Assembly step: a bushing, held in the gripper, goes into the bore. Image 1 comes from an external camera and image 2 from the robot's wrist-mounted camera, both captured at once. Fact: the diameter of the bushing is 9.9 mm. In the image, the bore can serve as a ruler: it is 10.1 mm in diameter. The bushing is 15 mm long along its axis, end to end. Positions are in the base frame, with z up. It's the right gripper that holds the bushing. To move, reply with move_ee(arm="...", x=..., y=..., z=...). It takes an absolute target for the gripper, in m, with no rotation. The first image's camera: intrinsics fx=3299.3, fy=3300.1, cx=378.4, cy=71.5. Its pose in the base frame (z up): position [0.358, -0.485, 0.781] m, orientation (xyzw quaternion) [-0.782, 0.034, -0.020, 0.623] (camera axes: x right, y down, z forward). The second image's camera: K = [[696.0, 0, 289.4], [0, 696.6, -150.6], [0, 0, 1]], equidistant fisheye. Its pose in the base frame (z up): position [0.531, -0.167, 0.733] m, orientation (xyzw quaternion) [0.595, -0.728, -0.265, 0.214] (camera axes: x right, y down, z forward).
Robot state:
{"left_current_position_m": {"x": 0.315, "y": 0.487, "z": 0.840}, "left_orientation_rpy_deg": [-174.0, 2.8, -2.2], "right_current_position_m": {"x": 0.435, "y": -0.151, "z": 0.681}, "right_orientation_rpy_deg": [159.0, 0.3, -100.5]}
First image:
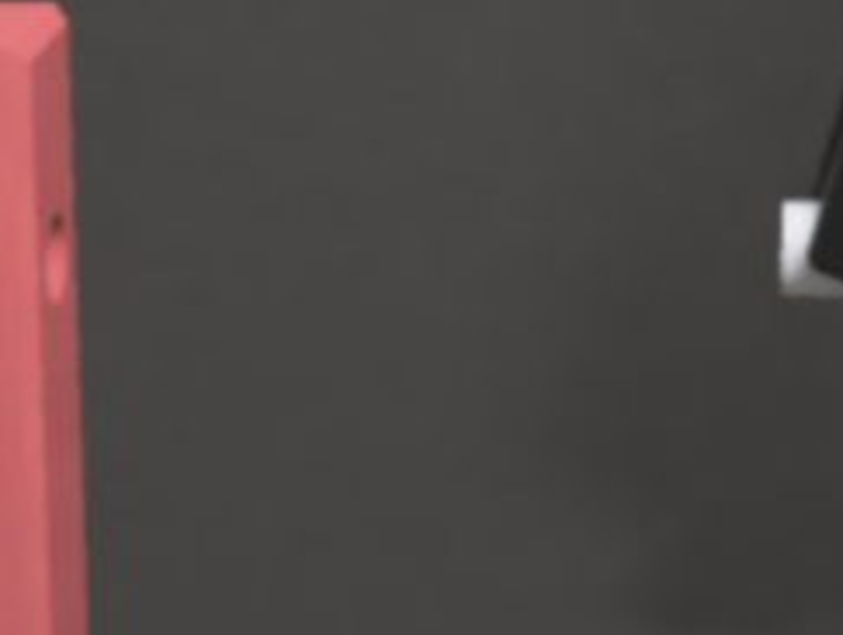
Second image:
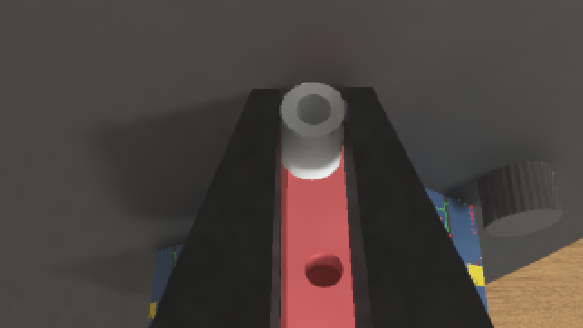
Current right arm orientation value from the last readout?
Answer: [159.0, 0.3, -100.5]
